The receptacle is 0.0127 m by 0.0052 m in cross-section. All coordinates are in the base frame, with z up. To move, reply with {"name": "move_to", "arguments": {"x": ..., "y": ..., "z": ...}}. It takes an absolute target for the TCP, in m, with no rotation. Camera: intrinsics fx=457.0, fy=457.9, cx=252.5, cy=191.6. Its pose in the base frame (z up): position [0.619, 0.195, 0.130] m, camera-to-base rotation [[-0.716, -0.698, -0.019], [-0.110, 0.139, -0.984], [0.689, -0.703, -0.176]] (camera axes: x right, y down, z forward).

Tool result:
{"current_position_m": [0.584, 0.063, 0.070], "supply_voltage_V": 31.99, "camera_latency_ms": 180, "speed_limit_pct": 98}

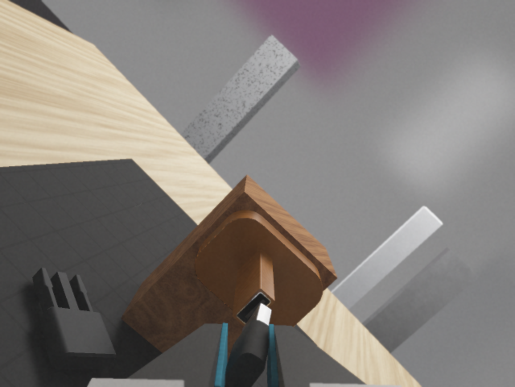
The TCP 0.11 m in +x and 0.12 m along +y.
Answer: {"name": "move_to", "arguments": {"x": 0.694, "y": 0.183, "z": 0.070}}
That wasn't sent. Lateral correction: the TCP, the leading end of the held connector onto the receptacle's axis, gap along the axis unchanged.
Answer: {"name": "move_to", "arguments": {"x": 0.584, "y": 0.063, "z": 0.068}}
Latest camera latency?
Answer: 180 ms
